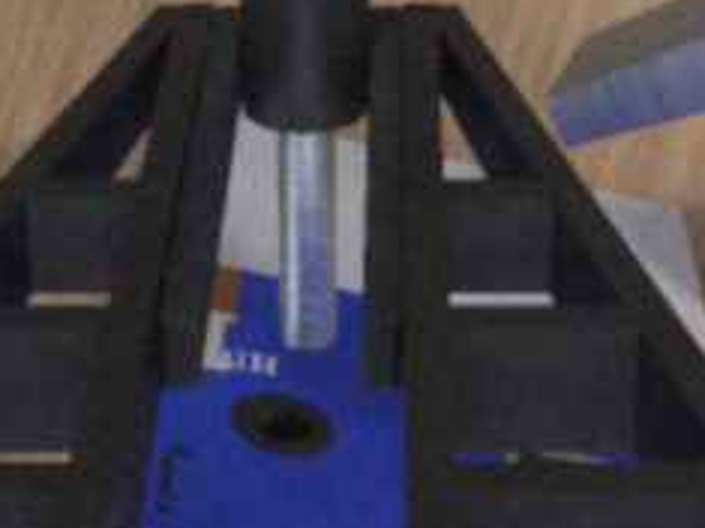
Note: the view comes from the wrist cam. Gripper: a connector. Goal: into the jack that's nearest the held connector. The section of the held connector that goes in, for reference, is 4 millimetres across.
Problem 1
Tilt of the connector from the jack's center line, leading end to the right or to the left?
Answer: right
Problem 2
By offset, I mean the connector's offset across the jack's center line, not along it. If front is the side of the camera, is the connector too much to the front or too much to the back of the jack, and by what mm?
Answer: Too much to the front, 2.6 mm.
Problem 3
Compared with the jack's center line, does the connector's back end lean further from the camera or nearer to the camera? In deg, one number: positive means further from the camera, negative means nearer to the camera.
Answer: -1.2
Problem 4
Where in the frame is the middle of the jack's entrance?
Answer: [282, 424]
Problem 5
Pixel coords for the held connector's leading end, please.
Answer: [308, 341]
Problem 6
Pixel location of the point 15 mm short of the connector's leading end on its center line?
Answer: [306, 145]
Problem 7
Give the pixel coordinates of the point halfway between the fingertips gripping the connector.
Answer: [308, 33]
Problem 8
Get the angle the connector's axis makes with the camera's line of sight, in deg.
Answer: 59.3
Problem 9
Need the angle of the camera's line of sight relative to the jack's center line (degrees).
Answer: 57.9
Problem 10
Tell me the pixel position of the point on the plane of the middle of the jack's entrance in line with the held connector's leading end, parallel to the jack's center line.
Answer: [284, 446]
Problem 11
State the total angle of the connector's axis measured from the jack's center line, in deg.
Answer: 12.3
